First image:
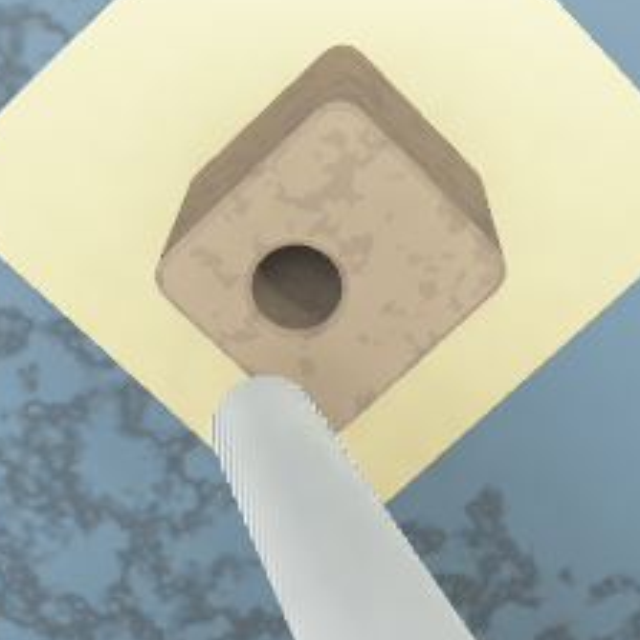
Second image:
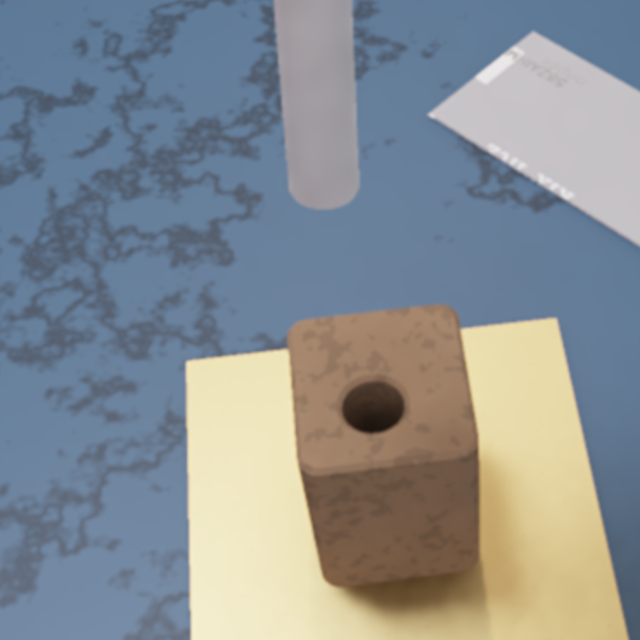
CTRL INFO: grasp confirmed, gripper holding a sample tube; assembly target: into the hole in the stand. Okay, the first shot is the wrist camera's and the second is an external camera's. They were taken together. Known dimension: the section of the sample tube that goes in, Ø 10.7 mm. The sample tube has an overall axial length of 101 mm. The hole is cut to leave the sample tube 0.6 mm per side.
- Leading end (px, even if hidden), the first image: [263, 424]
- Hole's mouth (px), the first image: [296, 289]
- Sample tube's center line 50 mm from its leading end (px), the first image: [361, 605]
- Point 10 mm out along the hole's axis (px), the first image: [294, 313]
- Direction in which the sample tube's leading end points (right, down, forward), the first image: [-0.28, -0.22, 0.94]
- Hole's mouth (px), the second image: [373, 404]
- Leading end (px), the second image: [324, 191]
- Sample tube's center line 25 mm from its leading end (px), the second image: [315, 45]
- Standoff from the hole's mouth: 57.2 mm
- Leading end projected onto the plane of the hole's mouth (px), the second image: [353, 399]
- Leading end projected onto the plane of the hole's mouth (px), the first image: [286, 263]

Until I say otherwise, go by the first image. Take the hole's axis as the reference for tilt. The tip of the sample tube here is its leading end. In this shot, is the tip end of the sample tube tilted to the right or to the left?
It's tilted to the left.

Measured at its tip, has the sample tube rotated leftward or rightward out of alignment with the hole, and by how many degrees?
Leftward, 10°

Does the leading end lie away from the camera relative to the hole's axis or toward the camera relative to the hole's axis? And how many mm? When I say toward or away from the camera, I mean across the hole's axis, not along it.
Toward, 3.4 mm

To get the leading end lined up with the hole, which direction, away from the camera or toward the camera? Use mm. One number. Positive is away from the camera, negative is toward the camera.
+3.4

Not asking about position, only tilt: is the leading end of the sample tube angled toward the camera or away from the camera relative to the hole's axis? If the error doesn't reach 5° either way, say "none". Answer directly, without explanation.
Away

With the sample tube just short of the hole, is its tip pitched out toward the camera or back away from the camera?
Back away from the camera

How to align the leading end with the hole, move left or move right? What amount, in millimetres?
Right, 1.7 mm

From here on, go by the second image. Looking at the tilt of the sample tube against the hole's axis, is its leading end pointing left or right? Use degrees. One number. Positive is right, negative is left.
-4

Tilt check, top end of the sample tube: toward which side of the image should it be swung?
Left

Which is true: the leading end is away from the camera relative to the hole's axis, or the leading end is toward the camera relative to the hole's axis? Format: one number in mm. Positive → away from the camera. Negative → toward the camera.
+1.7

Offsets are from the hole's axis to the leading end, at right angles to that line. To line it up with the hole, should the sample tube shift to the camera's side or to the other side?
the camera's side

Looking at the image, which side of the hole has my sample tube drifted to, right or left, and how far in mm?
Left, 3.4 mm

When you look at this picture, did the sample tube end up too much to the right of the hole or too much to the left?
left
